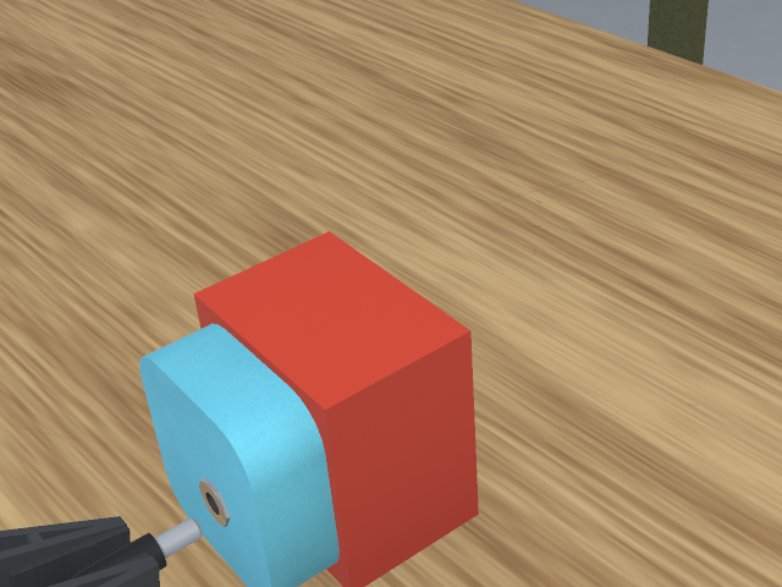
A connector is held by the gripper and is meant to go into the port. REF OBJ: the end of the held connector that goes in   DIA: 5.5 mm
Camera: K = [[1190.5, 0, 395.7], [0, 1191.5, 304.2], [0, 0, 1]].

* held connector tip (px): (198, 526)
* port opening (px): (212, 503)
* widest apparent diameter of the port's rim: 26 px
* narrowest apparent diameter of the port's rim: 7 px
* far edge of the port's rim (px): (209, 505)
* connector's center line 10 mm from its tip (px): (160, 547)
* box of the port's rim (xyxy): [205, 492, 219, 515]
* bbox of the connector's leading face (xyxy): [193, 519, 202, 533]
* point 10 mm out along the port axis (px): (175, 524)
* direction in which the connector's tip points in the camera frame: [0.79, -0.41, 0.45]
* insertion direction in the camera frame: [0.79, -0.41, 0.45]
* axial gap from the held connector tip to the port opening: 5.1 mm
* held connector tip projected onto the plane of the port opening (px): (216, 516)
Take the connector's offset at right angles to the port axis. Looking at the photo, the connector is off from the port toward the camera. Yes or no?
No
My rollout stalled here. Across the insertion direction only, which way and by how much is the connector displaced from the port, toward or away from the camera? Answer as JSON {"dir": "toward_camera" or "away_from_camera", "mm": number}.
{"dir": "away_from_camera", "mm": 2.3}
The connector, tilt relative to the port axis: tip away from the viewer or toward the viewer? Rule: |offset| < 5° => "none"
none
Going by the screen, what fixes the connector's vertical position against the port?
Bring it higher
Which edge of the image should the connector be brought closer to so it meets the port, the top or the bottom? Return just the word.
top
